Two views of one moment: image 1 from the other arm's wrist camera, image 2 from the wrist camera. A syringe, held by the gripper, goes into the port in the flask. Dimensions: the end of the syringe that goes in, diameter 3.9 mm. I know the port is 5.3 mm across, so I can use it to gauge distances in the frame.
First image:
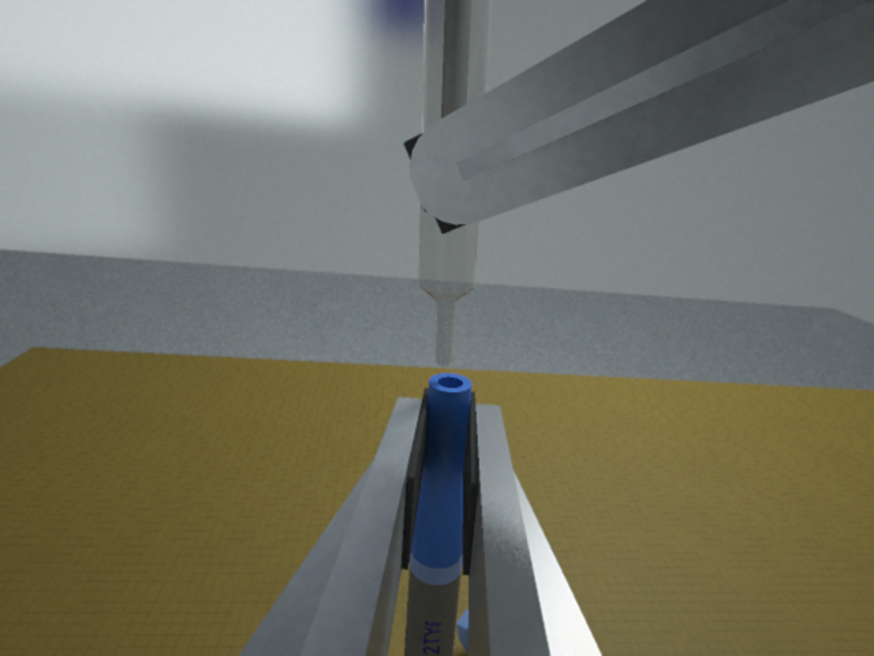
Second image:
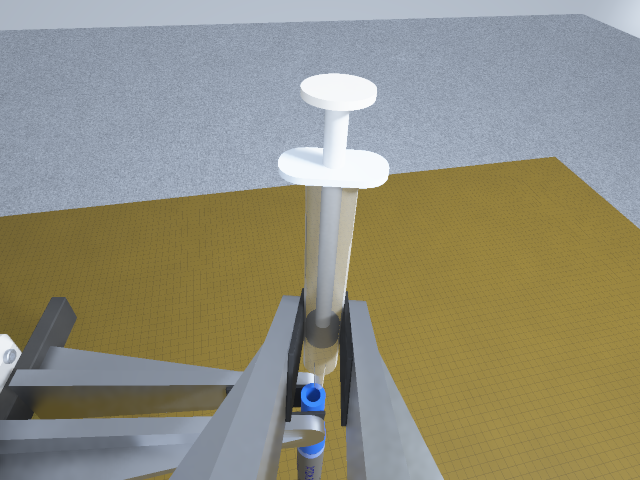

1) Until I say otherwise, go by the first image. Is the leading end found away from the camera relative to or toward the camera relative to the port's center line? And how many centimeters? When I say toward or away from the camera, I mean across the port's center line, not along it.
0.2 cm away
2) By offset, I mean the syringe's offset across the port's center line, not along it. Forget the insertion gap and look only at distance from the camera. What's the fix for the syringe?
Move it toward the camera.
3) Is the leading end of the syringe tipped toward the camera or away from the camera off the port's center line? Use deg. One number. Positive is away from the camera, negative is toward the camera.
0
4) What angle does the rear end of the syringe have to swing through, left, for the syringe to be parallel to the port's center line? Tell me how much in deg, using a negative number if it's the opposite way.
-2
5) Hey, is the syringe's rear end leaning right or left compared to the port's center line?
Left
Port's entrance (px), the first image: [450, 382]
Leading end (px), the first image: [443, 363]
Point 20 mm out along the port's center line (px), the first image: [458, 287]
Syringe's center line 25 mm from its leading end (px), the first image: [448, 241]
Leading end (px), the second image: [318, 385]
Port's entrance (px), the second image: [313, 394]
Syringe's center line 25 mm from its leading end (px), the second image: [321, 344]
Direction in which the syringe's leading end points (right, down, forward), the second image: [-0.04, 0.75, 0.66]
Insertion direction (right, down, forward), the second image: [-0.03, 0.73, 0.69]
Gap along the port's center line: 0.3 cm
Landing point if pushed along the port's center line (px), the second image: [318, 389]
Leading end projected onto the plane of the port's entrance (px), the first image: [442, 377]
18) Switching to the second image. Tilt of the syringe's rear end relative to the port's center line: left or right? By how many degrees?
0 deg
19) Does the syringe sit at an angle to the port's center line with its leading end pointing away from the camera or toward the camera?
Toward
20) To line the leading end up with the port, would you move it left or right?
Left
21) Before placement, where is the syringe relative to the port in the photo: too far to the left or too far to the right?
It's too far to the right.
